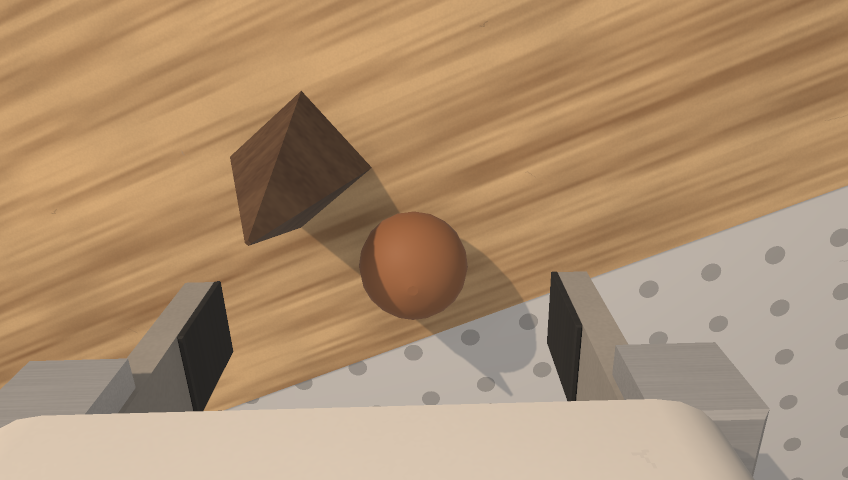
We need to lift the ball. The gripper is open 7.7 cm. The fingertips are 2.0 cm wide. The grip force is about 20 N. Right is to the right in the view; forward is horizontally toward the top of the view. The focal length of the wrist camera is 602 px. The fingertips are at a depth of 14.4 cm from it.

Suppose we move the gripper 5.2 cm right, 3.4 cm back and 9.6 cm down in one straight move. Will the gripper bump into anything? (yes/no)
yes
